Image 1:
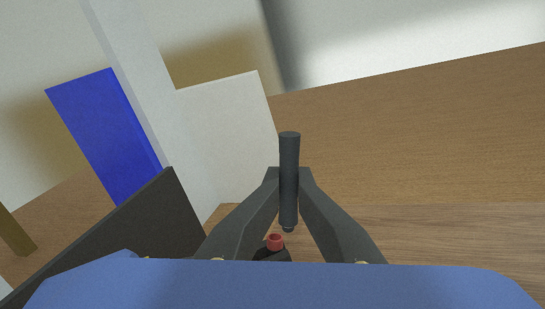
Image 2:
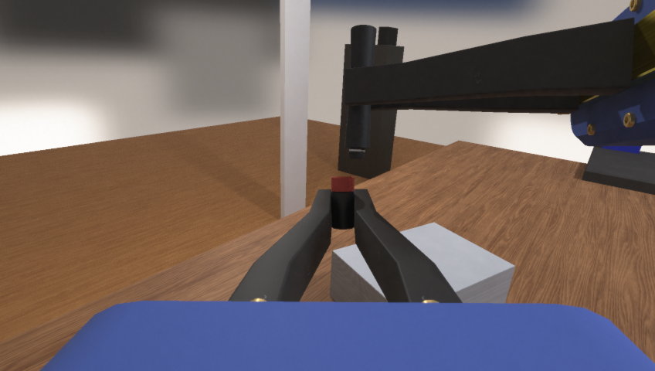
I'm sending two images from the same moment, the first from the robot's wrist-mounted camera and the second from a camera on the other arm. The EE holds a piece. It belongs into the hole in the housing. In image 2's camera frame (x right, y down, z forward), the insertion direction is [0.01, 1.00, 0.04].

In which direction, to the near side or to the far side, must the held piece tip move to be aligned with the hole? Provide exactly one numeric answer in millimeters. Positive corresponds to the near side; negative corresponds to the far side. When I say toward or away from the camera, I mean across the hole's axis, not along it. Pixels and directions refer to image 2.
7
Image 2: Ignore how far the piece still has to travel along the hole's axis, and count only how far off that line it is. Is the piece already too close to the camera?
No
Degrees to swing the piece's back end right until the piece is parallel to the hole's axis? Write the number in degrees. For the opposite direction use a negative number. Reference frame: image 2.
-3.5
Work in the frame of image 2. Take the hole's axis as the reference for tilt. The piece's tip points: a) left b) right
a
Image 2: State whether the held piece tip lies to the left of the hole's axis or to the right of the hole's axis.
Right
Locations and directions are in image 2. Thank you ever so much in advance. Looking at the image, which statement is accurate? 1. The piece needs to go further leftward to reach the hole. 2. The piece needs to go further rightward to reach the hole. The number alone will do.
1
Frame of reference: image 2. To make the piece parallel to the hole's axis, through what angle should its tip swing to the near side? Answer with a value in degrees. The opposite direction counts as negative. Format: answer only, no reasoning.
0.9
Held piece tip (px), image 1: (288, 229)
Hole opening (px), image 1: (274, 236)
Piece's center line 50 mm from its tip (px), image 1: (289, 153)
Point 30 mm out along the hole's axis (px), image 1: (274, 194)
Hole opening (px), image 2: (342, 176)
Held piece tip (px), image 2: (356, 159)
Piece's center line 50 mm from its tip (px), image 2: (362, 54)
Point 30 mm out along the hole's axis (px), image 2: (342, 112)
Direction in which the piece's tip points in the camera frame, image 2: [-0.05, 1.00, 0.06]
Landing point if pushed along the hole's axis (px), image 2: (356, 176)
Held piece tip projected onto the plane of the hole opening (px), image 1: (287, 241)
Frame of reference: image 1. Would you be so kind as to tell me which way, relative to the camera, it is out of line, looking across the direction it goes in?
Toward the camera
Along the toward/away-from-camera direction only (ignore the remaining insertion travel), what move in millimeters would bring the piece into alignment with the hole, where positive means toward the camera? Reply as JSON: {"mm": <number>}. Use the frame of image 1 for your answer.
{"mm": -5}
